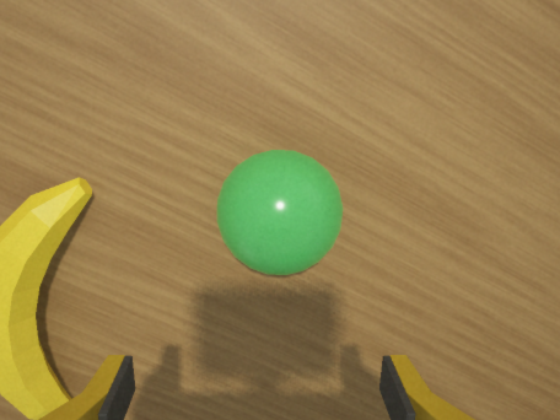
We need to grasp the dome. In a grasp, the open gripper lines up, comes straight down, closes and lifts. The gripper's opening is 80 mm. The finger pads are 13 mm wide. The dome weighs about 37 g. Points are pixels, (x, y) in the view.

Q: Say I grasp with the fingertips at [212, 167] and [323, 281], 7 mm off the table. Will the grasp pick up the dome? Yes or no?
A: Yes
